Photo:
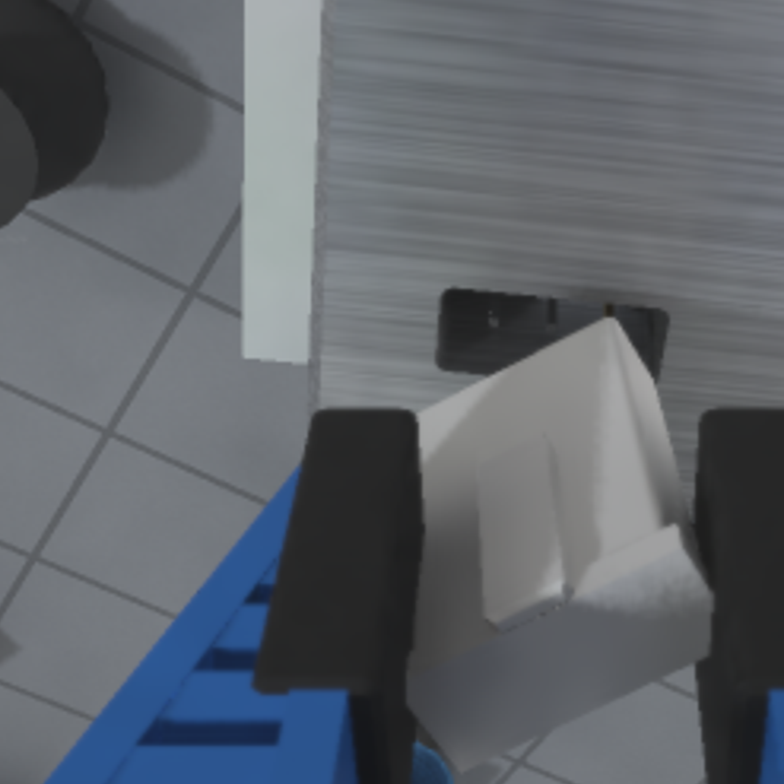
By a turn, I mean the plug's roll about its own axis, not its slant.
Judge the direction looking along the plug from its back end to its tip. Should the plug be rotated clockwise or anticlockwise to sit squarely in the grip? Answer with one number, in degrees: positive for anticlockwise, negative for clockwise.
-28
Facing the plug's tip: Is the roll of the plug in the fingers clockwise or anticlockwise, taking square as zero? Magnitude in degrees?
clockwise, 28°
